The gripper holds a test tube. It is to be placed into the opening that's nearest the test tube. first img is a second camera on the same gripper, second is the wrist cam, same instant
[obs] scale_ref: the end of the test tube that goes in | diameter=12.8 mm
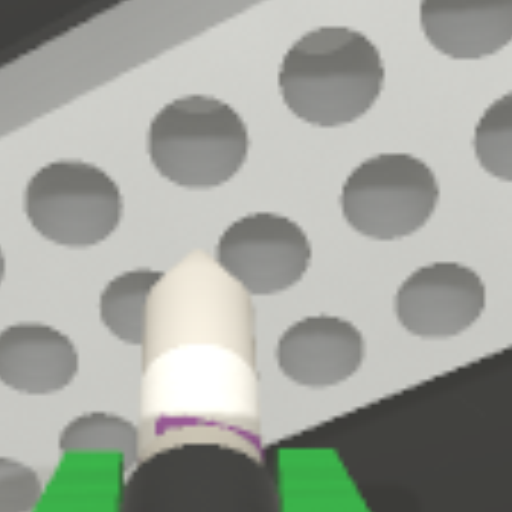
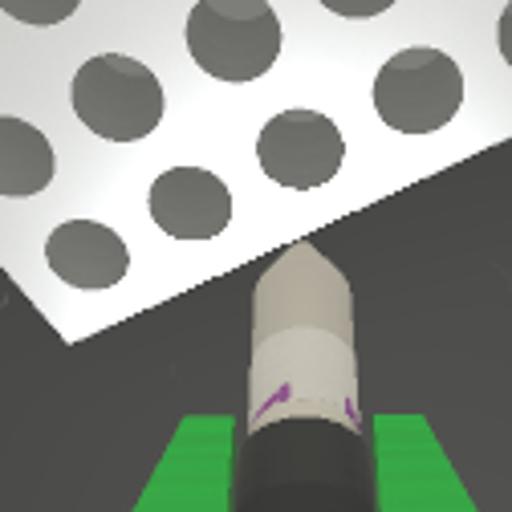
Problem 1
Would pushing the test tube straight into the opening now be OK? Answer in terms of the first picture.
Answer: Yes. It's lined up and straight, so slide it straight in.
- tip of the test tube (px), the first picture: (198, 260)
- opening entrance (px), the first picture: (198, 143)
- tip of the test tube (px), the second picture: (302, 251)
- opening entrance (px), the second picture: (300, 150)
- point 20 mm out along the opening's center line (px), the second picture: (301, 215)
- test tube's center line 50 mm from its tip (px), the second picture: (304, 502)
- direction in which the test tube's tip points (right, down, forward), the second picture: [-0.03, -0.69, 0.72]
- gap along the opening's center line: 30 mm
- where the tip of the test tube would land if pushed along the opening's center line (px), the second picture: (301, 148)
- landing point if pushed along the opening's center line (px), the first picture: (197, 146)
